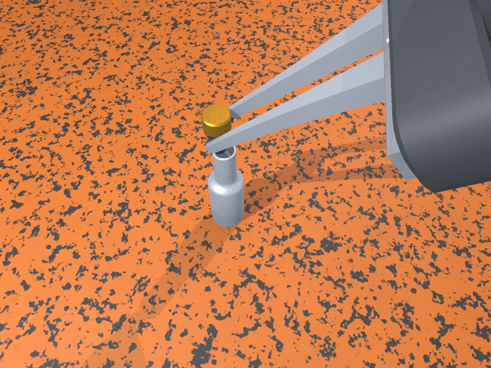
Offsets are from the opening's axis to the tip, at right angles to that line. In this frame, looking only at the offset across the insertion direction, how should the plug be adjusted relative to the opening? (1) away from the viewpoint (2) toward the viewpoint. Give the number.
1

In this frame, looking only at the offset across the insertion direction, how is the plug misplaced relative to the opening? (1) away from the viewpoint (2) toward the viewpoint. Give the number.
2

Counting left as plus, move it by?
-3.7 mm
